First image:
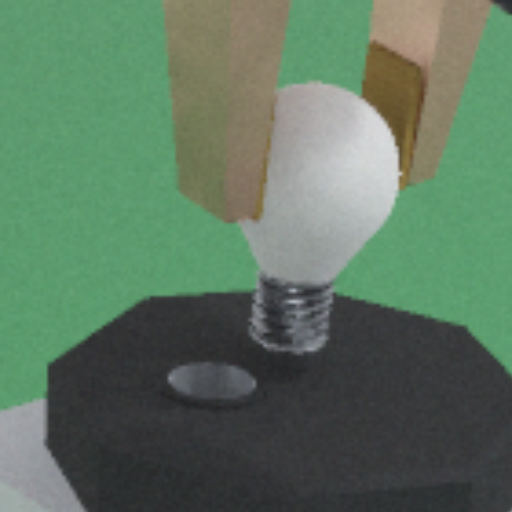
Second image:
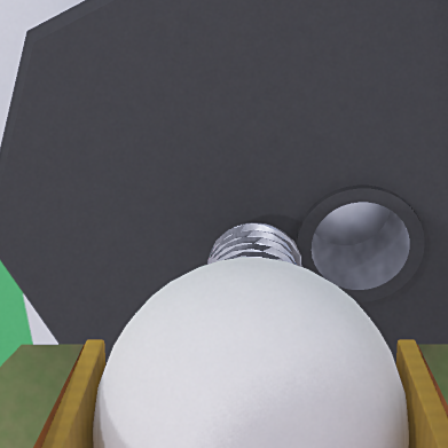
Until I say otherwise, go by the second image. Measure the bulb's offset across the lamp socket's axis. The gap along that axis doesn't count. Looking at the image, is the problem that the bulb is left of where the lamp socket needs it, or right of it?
It's left of it.
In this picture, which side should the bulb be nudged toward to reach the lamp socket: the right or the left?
It should be nudged toward the right.
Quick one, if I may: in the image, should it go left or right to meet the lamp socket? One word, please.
right
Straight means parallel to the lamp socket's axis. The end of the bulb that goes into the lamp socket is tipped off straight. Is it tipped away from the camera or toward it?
away
